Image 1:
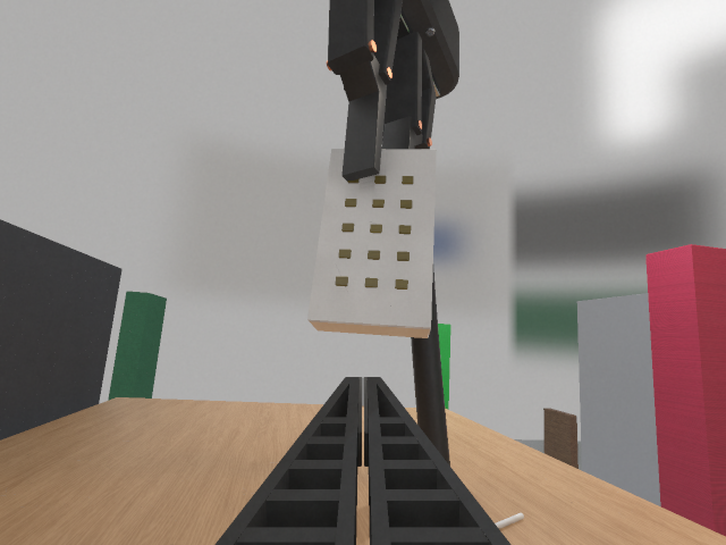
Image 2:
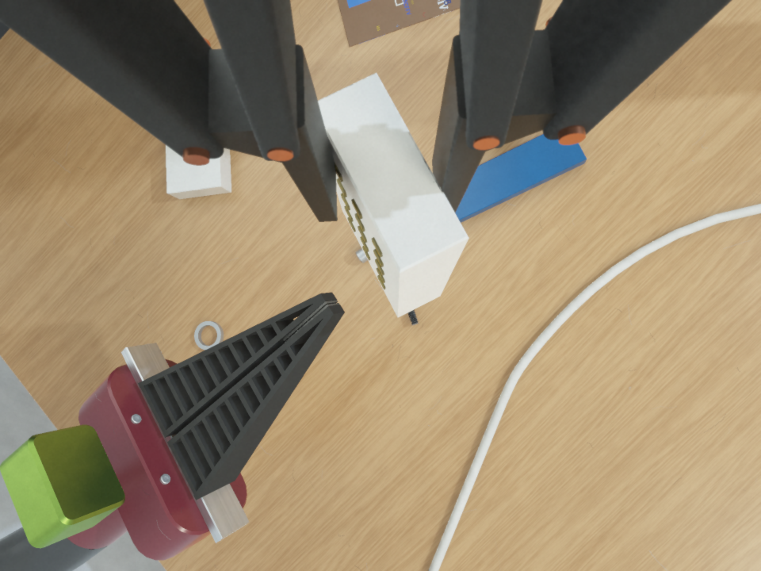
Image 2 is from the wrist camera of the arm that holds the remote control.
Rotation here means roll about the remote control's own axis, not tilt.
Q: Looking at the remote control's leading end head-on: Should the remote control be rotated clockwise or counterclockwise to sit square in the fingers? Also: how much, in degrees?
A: counterclockwise, 24°
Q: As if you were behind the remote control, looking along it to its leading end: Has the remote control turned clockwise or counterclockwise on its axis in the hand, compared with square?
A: counterclockwise
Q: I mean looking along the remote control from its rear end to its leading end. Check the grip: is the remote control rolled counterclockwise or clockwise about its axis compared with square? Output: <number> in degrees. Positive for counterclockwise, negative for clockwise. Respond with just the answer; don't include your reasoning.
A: +24
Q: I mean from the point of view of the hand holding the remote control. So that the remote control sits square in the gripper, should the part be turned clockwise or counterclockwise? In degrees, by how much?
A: clockwise, 24°
